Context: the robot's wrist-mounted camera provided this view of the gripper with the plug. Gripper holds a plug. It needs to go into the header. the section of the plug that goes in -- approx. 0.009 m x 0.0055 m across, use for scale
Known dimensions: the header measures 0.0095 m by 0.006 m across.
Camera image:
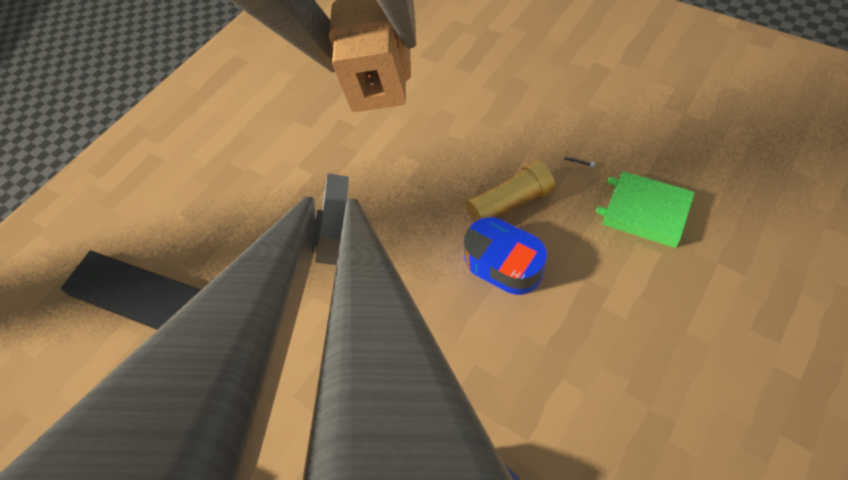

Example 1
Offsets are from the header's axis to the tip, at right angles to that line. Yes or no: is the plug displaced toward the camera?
No
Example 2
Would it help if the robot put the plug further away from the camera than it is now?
No
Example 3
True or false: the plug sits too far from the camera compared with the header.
True
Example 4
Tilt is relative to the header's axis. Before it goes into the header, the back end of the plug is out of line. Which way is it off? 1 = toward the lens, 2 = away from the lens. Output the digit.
1
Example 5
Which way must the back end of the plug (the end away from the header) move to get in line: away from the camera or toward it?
Away from the camera
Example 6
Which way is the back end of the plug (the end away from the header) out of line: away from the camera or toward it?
Toward it
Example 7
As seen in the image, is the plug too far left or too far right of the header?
Too far left
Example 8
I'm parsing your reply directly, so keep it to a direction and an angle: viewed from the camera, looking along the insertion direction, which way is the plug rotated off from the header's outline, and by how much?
clockwise 24.1°
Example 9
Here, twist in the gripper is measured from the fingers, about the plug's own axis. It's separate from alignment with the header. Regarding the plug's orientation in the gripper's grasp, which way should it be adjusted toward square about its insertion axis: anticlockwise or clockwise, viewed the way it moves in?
Anticlockwise
